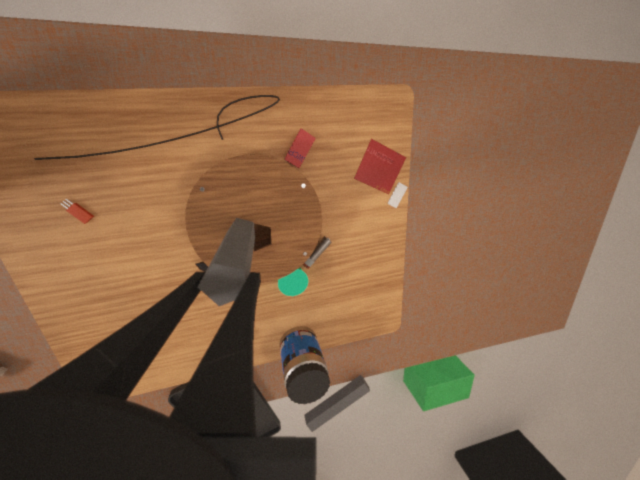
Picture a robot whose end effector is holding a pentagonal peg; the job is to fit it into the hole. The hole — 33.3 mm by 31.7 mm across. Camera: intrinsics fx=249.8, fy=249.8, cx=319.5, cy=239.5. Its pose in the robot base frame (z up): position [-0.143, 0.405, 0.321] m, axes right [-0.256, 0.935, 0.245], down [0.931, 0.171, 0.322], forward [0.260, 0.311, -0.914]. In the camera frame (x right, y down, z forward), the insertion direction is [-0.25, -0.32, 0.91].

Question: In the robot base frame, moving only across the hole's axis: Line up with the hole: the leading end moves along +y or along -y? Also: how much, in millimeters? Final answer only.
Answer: +y, 17.8 mm
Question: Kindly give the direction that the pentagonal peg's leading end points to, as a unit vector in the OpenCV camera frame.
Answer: [-0.20, -0.30, 0.93]
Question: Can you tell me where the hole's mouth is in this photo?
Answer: (258, 237)
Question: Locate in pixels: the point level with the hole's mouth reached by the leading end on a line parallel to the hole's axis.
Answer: (242, 229)
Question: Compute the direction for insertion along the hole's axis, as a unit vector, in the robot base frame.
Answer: [0.00, 0.00, -1.00]
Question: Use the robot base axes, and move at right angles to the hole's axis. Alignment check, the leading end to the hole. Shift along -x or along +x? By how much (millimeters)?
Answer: +x, 4.9 mm
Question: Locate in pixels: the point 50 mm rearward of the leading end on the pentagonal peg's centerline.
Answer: (237, 245)
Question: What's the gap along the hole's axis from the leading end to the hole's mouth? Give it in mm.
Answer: Unclear at this size: about 0 to 18 mm. A closer look would settle it.
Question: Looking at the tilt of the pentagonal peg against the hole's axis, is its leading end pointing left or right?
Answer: Right
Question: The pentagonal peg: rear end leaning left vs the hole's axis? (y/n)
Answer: Yes
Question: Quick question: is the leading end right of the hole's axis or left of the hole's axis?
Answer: Left
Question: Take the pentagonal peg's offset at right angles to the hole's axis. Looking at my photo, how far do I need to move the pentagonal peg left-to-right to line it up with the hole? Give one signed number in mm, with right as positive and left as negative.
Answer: +16.8 mm
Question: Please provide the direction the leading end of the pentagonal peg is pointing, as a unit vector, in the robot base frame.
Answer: [0.01, 0.05, -1.00]
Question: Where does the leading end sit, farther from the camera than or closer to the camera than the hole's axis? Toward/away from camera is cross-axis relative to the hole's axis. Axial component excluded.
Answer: Closer
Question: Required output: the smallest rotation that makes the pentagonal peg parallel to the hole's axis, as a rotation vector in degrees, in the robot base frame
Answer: [-3, 1, 0]
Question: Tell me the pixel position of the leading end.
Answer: (242, 230)
